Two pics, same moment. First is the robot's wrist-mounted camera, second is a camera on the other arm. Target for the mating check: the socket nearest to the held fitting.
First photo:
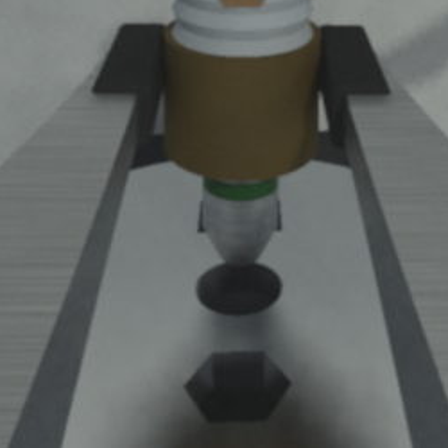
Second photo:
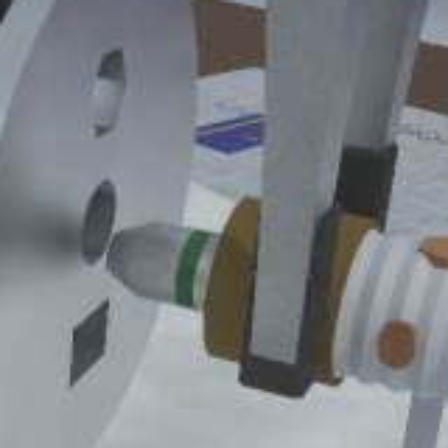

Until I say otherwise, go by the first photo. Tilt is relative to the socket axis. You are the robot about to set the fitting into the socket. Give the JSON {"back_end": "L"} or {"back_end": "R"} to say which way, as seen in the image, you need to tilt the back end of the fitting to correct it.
{"back_end": "L"}

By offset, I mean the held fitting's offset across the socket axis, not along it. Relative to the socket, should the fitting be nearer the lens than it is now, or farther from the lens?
Nearer
